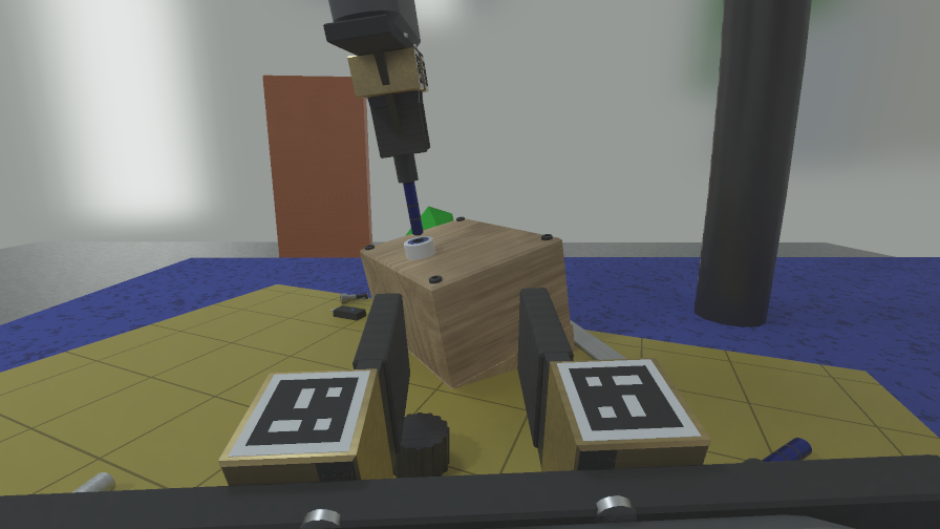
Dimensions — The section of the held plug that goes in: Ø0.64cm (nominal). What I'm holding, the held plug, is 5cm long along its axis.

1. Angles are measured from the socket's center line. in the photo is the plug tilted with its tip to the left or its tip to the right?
left

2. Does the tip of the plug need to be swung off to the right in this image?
Yes.

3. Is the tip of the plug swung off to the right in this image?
No.
